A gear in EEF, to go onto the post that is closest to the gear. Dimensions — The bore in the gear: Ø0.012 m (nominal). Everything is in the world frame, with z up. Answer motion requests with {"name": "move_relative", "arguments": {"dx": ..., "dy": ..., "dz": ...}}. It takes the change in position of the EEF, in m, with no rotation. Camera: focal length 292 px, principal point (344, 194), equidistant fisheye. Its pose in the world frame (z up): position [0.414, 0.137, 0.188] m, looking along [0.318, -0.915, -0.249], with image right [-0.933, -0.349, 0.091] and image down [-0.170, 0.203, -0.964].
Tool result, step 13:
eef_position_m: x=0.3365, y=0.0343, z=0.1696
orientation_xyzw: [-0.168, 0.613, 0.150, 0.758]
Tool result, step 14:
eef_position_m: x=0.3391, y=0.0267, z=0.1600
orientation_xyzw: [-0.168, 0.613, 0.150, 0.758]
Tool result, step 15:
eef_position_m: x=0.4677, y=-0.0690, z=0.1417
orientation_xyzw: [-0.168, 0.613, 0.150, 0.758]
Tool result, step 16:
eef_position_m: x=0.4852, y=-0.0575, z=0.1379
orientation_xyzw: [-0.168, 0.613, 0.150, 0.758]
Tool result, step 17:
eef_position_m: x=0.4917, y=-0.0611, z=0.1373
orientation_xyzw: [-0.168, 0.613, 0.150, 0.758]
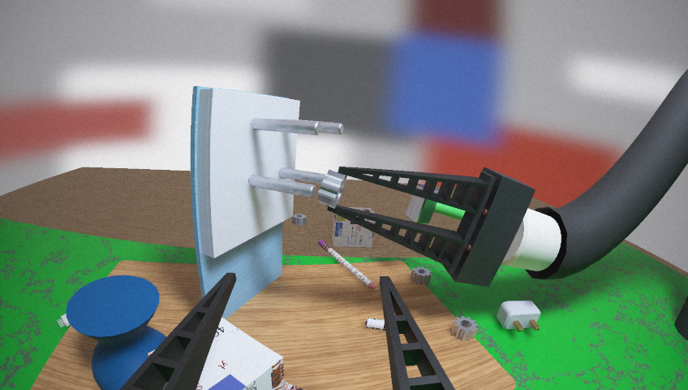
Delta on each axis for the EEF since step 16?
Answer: x=0.0065, y=-0.0036, z=-0.0006
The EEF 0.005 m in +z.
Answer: {"name": "move_relative", "arguments": {"dx": 0.0000, "dy": 0.0000, "dz": 0.0050}}
